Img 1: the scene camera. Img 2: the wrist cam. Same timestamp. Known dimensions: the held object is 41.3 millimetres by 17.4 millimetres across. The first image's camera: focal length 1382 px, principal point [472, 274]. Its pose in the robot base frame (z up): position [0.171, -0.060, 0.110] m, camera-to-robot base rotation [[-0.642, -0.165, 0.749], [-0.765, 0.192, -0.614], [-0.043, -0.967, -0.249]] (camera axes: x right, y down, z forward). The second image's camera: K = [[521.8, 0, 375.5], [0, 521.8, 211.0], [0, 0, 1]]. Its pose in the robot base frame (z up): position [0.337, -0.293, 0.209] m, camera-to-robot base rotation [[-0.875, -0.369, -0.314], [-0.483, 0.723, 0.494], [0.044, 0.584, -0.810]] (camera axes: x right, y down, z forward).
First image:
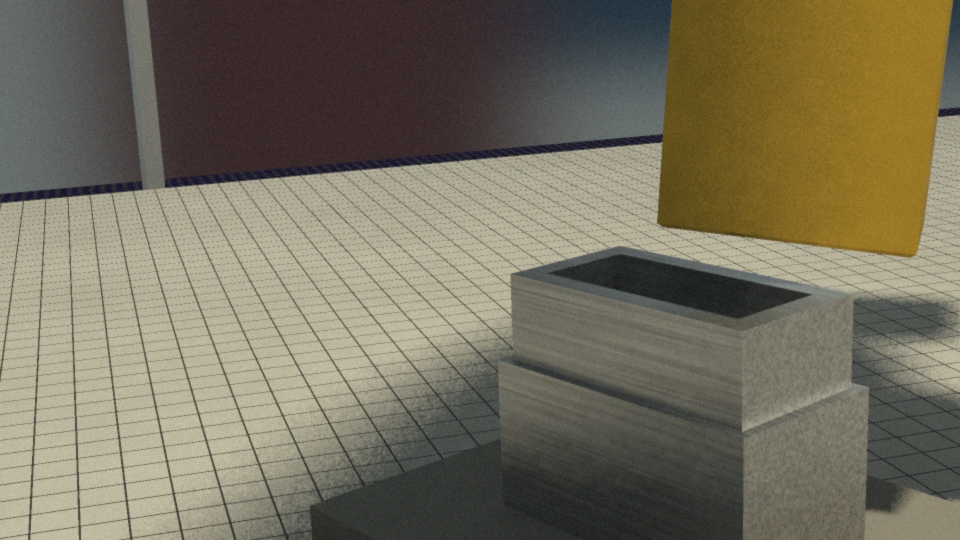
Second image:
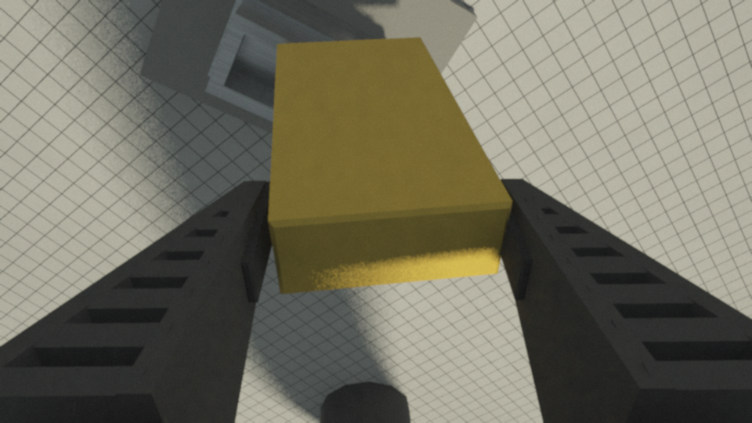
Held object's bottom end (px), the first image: [790, 229]
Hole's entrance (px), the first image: [673, 283]
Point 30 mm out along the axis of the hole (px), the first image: [672, 102]
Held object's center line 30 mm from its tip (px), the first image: [808, 49]
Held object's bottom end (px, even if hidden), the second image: [350, 68]
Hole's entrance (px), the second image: [296, 90]
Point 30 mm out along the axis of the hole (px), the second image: [288, 134]
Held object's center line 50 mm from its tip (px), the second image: [370, 157]
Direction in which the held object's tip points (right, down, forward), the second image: [-0.13, -0.61, 0.78]
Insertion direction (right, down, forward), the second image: [-0.04, -0.58, 0.81]
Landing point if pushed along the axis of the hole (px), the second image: [350, 59]
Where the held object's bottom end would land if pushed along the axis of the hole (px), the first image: [789, 273]

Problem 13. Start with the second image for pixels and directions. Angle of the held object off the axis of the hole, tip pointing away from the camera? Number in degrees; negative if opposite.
-2

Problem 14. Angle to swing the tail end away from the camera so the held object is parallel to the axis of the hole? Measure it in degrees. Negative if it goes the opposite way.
-2

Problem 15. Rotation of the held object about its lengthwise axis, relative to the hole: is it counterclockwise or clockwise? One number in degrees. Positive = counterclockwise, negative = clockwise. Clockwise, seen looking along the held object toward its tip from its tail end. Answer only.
29

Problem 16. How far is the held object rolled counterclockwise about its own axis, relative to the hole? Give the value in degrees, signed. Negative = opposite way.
29

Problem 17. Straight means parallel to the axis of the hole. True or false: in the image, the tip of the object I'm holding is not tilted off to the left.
False

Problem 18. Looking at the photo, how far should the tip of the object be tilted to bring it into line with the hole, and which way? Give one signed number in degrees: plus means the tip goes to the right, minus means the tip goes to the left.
5°

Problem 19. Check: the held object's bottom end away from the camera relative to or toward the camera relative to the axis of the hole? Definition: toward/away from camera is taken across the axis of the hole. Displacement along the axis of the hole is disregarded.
Toward

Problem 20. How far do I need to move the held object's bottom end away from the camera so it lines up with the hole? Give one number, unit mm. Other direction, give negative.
13

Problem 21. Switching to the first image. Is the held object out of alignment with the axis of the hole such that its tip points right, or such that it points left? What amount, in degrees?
Left, 4 deg

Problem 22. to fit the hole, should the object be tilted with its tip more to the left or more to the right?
right
